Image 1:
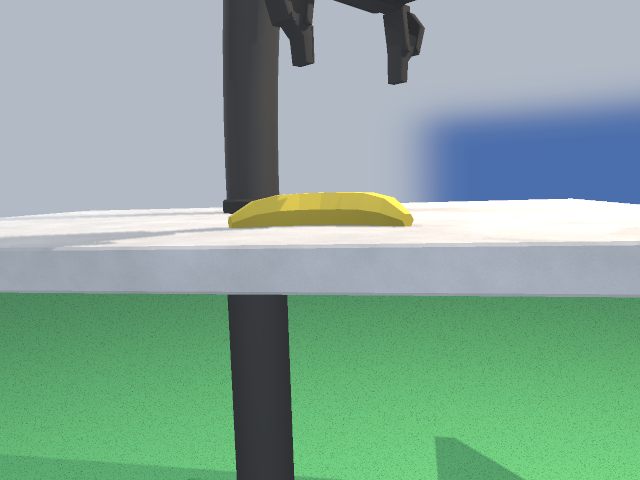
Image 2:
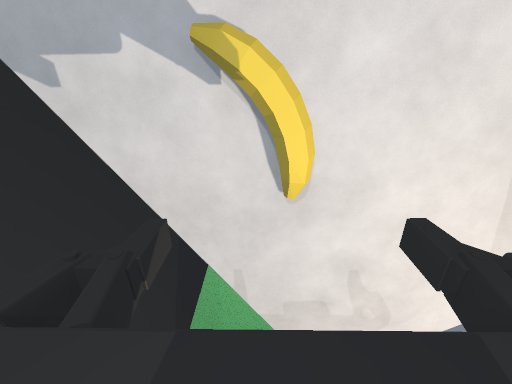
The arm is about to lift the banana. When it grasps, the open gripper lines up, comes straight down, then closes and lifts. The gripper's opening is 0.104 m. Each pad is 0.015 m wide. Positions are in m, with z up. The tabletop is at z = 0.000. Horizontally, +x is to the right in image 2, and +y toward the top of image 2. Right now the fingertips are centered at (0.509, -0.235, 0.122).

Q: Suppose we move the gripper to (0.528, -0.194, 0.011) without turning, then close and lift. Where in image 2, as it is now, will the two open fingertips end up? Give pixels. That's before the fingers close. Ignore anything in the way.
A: (234, 112) and (364, 110)

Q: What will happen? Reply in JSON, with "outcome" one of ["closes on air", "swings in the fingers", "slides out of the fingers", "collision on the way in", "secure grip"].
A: {"outcome": "secure grip"}

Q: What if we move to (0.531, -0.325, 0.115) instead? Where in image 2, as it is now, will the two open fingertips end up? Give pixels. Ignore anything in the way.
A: (229, 346) and (395, 348)

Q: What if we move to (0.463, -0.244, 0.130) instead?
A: (65, 258) and (299, 259)

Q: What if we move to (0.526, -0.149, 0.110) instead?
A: (195, 10) and (498, 3)

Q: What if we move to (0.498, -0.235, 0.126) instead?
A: (143, 238) and (380, 238)

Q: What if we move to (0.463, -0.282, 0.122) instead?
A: (98, 305) and (292, 307)

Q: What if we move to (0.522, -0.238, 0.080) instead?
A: (215, 198) and (386, 197)

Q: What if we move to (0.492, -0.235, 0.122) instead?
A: (134, 232) and (365, 232)
